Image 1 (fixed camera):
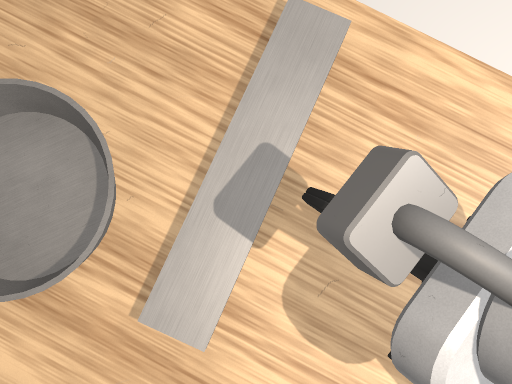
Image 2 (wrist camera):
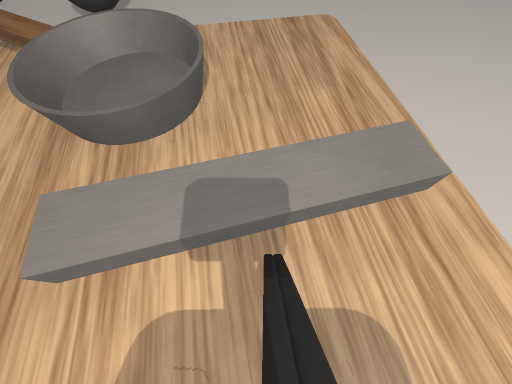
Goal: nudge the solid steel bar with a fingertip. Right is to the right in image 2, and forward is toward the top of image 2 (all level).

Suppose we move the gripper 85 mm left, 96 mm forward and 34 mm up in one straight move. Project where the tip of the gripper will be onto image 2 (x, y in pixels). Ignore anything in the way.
[126, 78]

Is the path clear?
No.
